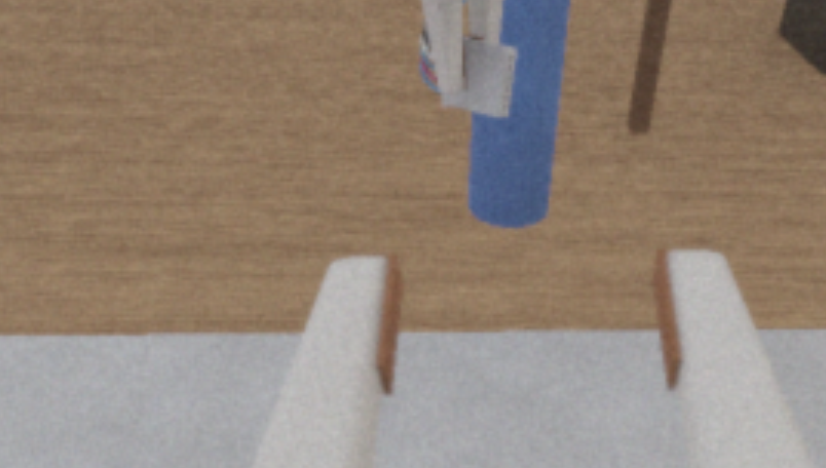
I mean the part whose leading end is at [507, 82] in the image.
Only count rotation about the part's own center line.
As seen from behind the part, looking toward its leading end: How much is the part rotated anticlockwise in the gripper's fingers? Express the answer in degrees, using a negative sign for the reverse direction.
14

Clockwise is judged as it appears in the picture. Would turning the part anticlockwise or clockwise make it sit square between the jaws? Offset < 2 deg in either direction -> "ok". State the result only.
anticlockwise

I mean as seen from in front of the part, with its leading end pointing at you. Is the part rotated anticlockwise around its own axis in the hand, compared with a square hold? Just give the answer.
no
